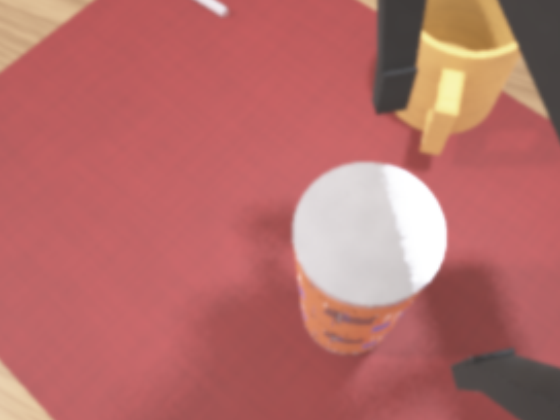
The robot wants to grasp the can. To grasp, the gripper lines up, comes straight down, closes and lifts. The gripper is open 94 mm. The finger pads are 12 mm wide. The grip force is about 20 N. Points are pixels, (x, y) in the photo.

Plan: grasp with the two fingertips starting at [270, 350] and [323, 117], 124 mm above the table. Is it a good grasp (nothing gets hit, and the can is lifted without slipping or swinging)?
No.
